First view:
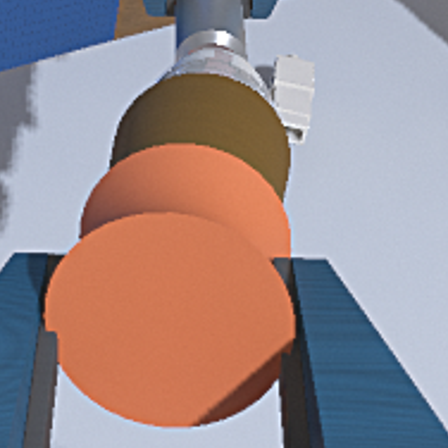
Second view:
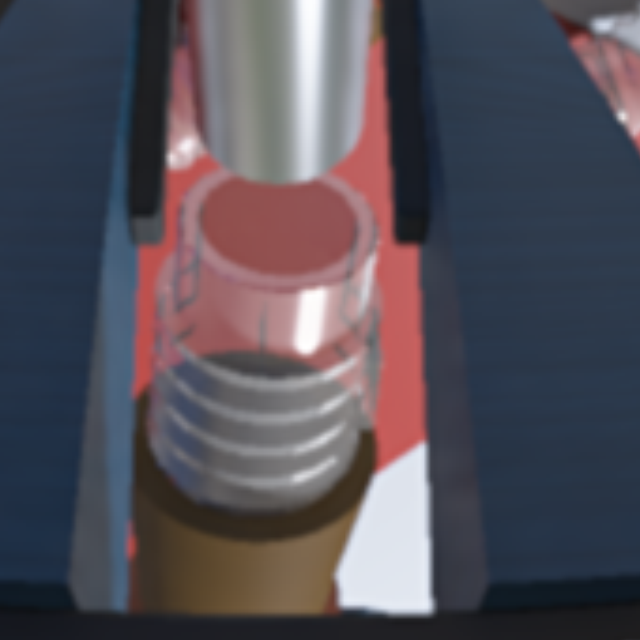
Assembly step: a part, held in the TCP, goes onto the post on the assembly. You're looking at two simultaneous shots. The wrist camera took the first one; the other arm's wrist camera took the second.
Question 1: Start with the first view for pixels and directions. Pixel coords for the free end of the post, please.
[211, 66]
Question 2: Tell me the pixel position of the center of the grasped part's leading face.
[213, 96]
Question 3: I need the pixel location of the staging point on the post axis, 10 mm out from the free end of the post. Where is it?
[212, 92]
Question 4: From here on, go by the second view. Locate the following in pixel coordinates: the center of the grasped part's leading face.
[278, 221]
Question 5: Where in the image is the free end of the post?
[278, 123]
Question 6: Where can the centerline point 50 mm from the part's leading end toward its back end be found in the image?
[241, 513]
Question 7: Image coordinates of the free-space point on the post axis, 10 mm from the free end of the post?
[278, 178]
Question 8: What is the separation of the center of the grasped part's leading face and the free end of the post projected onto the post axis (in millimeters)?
14.7 mm
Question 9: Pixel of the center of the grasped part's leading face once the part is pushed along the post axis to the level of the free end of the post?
[278, 143]
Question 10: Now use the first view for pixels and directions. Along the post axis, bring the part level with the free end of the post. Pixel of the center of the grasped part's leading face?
[211, 57]
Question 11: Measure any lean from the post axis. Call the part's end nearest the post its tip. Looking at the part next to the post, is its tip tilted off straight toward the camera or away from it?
Its tip is tilted off away from the camera.
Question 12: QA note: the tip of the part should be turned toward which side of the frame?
Left
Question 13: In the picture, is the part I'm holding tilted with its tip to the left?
No
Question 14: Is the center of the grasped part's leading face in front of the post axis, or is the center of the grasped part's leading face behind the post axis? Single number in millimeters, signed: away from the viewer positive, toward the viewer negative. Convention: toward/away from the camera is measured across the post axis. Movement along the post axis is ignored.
-2.3
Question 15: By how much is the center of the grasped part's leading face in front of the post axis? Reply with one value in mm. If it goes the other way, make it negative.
+2.3
